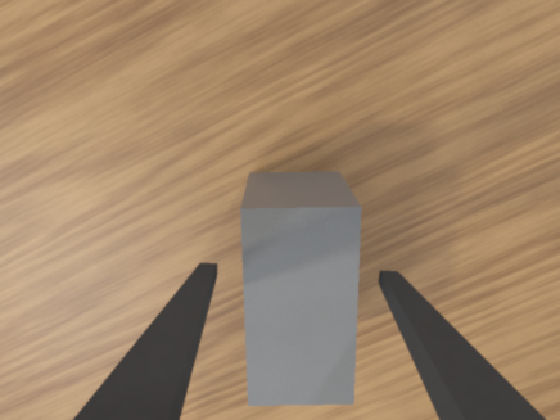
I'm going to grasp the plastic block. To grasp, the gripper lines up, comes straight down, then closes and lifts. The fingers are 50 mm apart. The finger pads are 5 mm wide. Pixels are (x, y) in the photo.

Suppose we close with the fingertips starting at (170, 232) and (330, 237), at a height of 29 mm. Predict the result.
A finger hits the plastic block on the way in.
